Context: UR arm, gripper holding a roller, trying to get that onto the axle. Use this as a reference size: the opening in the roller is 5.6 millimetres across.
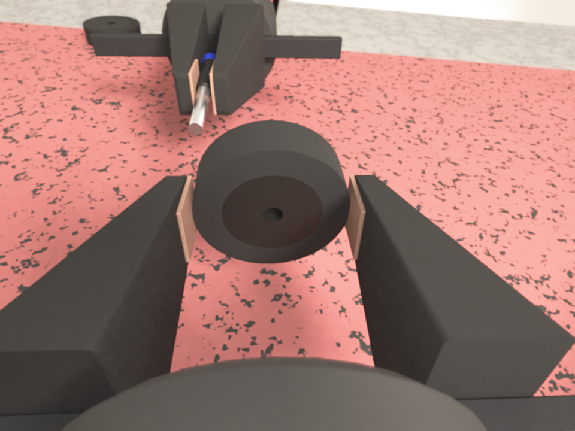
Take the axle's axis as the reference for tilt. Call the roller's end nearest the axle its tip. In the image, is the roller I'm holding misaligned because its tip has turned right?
No

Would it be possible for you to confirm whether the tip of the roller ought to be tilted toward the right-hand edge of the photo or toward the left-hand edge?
It ought to be tilted toward the right-hand edge.

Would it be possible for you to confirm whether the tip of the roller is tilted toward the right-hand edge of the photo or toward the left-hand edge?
It is tilted toward the left-hand edge.

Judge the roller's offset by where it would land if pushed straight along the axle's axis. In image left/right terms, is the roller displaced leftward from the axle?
No

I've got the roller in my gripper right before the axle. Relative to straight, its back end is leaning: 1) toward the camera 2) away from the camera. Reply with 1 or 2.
1
